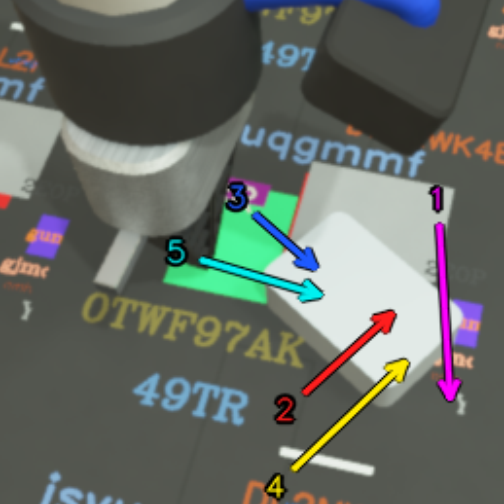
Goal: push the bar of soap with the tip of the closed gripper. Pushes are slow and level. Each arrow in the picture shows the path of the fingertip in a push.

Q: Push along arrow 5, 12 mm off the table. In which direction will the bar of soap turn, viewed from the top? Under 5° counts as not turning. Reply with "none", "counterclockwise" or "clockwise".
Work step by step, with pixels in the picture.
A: The push goes from (202, 260) to (319, 294).
In the picture, it goes mostly right.
The center of mass is at (360, 307).
The push's line passes through the center of mass.
Pushing right, through the center of mass, slides it with almost no turn.
Answer: none
